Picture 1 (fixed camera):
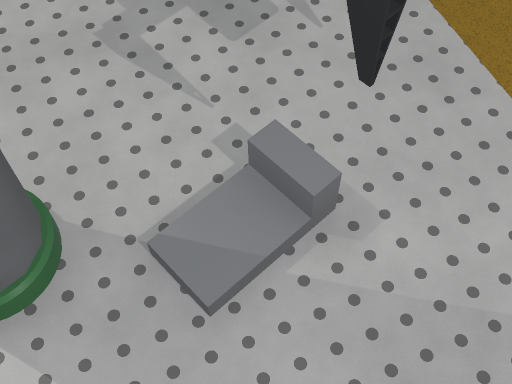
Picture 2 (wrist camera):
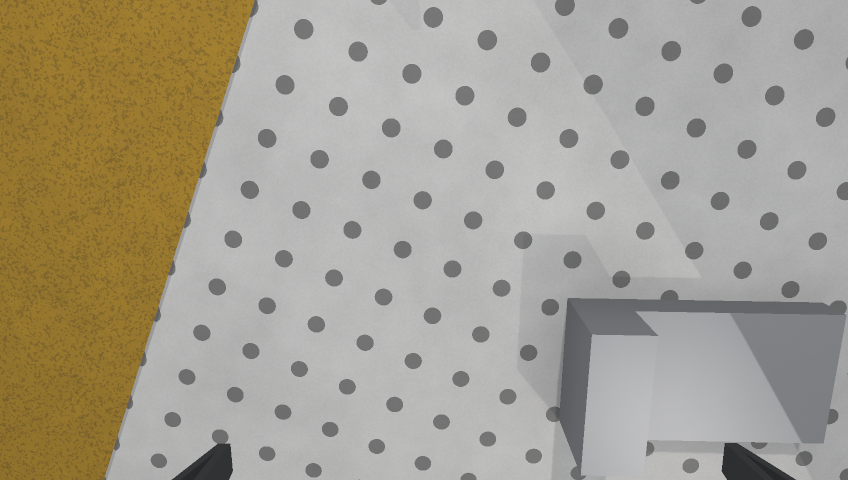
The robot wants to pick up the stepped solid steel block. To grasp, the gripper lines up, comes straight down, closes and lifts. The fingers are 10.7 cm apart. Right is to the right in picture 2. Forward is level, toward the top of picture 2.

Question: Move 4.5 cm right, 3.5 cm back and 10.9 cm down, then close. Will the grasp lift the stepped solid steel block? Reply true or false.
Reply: true

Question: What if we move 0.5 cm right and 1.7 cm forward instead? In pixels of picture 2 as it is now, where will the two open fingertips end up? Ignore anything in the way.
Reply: (251, 386) and (758, 385)

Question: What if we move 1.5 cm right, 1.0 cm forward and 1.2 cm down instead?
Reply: (309, 390) and (767, 389)

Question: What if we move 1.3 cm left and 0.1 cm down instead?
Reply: (173, 453) and (658, 452)

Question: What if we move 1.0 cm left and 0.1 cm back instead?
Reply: (185, 460) and (674, 460)
